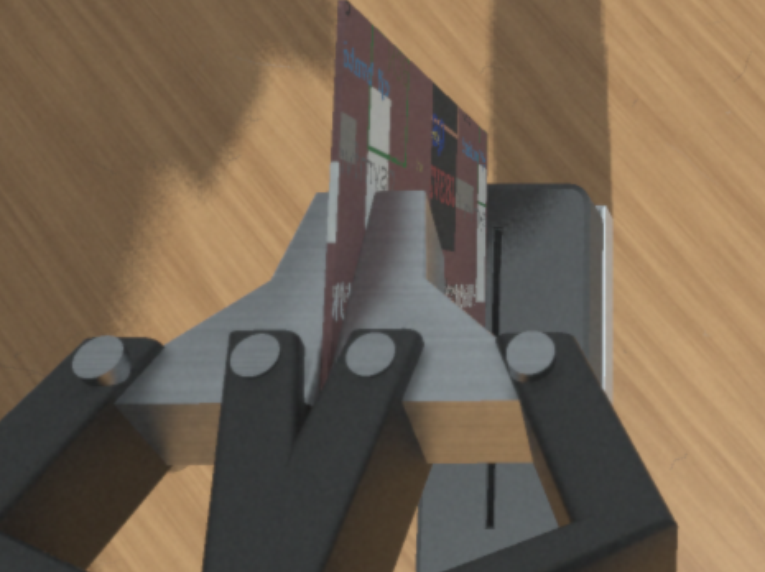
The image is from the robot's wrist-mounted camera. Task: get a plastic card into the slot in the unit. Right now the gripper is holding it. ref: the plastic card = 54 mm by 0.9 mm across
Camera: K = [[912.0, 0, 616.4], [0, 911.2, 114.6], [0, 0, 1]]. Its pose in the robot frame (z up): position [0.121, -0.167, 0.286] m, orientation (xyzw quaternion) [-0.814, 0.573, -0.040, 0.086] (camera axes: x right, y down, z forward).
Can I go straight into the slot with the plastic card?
No. Shift the plastic card 2 mm right and 19 mm down in the image. Then push it straight in.
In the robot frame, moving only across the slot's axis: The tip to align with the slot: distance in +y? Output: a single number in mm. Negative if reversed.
-9
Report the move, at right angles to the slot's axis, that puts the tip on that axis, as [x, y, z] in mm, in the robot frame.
[-16.8, -8.5, 0.0]
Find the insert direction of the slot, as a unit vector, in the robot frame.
[0.00, 0.00, -1.00]
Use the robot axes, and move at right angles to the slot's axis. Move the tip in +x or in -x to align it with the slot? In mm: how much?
17 mm -x
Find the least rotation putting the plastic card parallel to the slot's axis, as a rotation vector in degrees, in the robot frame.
[0, 0, 0]
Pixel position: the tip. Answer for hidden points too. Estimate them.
[483, 272]
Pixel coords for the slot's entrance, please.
[493, 373]
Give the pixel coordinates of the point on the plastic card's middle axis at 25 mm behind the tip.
[456, 270]
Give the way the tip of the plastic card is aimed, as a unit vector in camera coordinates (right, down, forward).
[0.03, 0.19, 0.98]
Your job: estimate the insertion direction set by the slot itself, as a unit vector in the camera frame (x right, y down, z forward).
[0.03, 0.19, 0.98]
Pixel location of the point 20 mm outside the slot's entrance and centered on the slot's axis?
[473, 384]
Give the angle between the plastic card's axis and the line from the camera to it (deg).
10
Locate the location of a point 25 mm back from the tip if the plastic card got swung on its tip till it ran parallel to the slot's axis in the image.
[457, 270]
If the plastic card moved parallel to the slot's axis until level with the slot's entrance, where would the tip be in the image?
[483, 272]
